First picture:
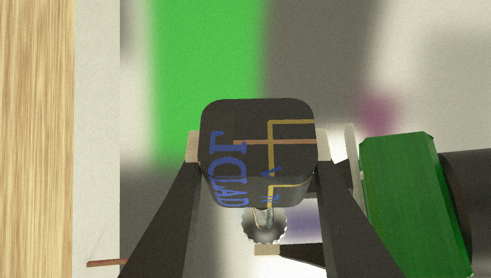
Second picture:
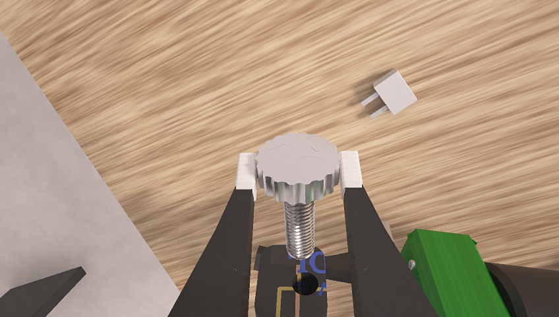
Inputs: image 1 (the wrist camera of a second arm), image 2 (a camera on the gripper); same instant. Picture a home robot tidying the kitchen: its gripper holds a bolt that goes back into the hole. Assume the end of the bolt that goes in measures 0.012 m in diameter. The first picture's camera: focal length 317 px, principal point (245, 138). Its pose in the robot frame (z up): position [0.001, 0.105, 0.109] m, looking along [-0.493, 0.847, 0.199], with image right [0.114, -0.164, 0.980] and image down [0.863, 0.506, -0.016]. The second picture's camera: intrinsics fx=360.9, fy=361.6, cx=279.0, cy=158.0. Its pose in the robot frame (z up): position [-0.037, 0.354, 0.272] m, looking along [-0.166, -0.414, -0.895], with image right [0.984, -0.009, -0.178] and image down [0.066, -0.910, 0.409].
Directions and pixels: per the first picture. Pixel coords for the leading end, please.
(262, 199)
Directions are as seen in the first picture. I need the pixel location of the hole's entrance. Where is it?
(262, 186)
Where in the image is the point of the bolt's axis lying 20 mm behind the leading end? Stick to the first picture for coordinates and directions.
(263, 211)
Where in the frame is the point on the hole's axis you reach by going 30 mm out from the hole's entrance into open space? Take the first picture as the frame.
(261, 206)
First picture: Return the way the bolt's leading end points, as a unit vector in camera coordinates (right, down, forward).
[-0.08, -0.48, -0.87]
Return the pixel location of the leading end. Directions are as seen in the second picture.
(300, 248)
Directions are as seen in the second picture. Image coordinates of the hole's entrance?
(305, 283)
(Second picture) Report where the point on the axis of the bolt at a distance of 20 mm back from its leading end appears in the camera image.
(299, 216)
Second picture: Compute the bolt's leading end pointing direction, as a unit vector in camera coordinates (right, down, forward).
[0.06, 0.78, 0.62]
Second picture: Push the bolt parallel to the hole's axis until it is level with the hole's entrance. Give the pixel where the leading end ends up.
(301, 283)
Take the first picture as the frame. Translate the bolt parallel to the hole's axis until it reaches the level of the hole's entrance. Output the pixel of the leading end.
(262, 182)
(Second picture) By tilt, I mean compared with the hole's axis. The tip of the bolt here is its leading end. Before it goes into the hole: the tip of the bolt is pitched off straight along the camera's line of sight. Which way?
Away from the lens
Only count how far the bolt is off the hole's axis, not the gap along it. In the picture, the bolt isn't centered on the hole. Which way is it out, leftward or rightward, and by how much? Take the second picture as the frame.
Leftward, 2 mm
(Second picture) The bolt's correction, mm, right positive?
2 mm
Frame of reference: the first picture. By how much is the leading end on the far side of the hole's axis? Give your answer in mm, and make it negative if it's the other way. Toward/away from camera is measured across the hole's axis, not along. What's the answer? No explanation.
+2
